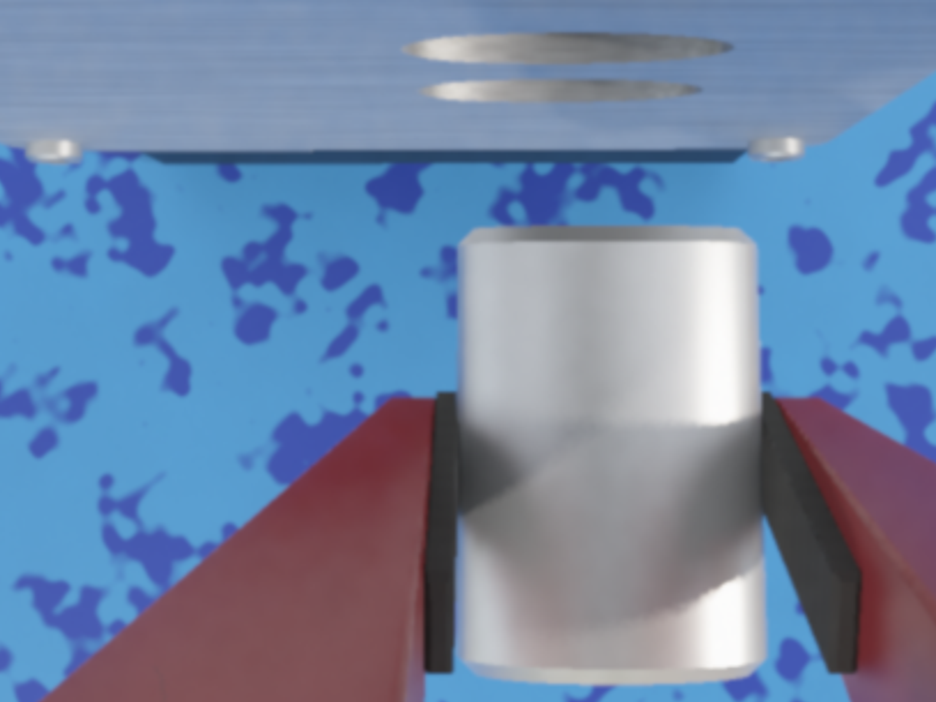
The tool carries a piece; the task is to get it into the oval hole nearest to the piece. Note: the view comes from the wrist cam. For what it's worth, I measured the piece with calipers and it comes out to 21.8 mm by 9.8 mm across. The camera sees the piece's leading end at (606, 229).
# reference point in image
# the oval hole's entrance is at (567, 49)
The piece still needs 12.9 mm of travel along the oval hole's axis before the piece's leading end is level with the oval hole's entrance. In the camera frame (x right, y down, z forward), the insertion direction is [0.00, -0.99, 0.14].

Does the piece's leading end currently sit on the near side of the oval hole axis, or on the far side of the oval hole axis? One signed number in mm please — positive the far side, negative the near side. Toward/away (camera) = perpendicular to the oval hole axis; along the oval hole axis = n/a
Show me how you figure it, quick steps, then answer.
Leading end at (606, 229), oval hole at (567, 49)
Gap along the axis ≈ 12.9 mm
Pushed straight in, it lands at (604, 55)
Its miss has a component of 6.7 px to the far side
Scale that way ≈ 2.55 px/mm
Offset = 6.7 / 2.55 = 2.6 mm
Answer: 2.6
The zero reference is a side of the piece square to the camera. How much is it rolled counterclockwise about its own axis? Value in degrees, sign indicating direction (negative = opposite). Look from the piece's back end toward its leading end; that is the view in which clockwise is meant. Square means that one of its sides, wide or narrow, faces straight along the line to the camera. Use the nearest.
-5
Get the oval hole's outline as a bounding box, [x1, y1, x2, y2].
[402, 32, 733, 64]
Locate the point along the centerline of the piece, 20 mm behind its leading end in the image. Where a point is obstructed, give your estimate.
(610, 510)
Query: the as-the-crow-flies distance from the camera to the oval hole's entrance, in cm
11.4 cm
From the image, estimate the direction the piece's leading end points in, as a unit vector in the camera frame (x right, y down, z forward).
[0.00, -0.99, 0.14]
